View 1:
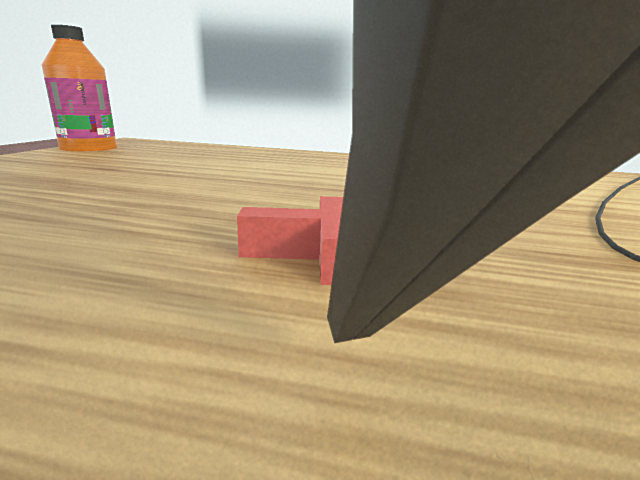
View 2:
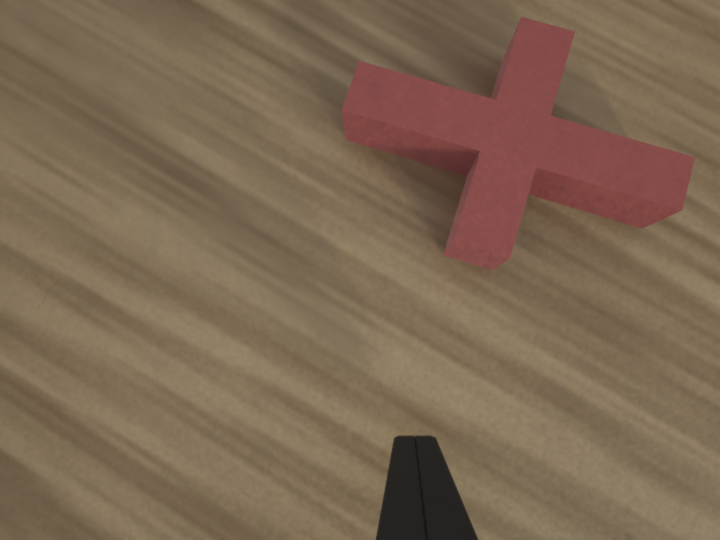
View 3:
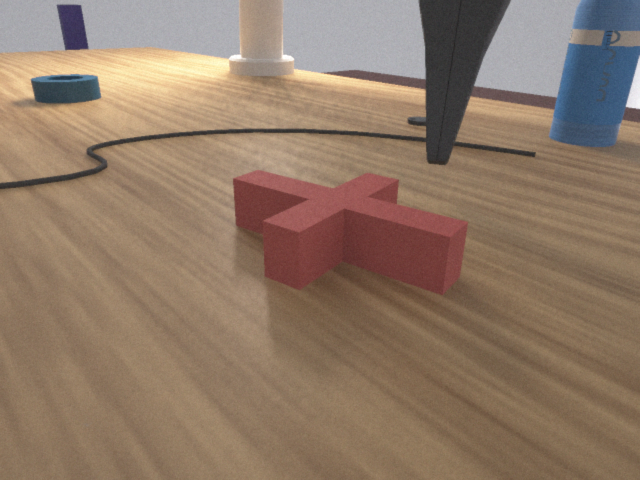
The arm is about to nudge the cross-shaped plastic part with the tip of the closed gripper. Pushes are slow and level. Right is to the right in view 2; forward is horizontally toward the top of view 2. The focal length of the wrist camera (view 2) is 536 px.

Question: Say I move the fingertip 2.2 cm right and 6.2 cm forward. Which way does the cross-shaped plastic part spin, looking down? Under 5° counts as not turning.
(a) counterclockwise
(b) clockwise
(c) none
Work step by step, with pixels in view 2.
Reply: The push goes from (414, 444) to (490, 209).
In view 2, it goes mostly up.
The center of mass is at (506, 147). Projected to the push's height, it's at (510, 142).
The push's line passes through the center of mass.
Pushing up, through the center of mass, slides it with almost no turn.
Answer: c

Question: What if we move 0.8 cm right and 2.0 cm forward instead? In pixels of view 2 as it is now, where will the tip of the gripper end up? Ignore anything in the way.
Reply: (443, 364)

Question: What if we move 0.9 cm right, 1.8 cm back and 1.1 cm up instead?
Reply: (457, 532)

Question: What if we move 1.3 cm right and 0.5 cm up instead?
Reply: (469, 446)
